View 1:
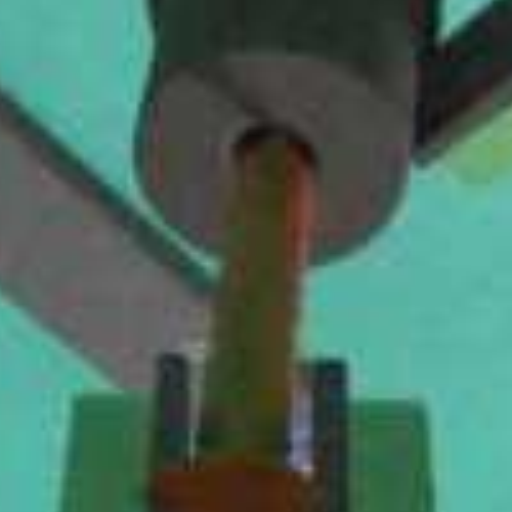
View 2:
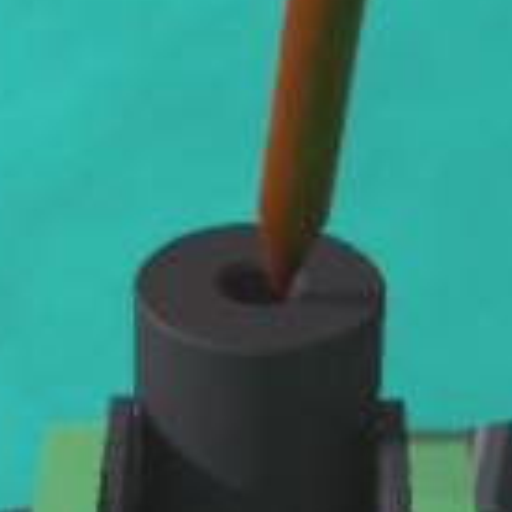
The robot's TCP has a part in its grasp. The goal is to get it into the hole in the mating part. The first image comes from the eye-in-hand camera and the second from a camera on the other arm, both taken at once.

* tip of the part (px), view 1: [276, 134]
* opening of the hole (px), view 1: [270, 163]
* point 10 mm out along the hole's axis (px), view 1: [258, 242]
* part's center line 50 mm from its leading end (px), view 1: [239, 478]
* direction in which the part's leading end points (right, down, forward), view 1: [0.00, -0.45, 0.89]
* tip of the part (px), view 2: [280, 294]
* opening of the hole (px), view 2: [260, 281]
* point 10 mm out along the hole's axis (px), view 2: [262, 172]
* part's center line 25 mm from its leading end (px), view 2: [320, 31]
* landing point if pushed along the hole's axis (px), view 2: [280, 296]
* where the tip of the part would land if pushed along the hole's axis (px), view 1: [276, 132]

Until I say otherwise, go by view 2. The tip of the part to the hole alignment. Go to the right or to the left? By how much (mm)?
left, 1.6 mm

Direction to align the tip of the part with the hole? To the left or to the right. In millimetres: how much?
left, 1.6 mm

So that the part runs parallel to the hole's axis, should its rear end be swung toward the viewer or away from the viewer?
away

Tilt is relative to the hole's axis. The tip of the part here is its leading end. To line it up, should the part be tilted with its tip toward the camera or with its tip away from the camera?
Tilt it 9° with its tip toward the camera.

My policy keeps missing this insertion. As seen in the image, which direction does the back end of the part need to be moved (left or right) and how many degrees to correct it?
Left, 6 degrees

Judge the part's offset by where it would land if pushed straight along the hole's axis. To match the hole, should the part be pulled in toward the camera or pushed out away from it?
Pushed out

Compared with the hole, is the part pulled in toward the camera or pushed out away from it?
Pulled in
